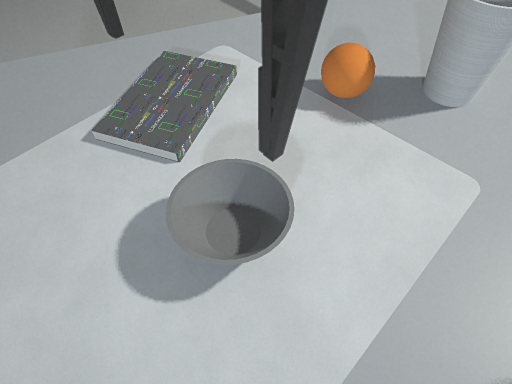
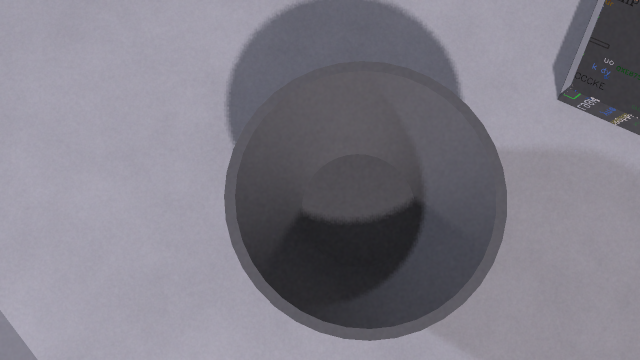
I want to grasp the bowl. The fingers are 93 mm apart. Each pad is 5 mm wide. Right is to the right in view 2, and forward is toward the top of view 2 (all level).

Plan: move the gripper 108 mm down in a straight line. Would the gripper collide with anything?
No.
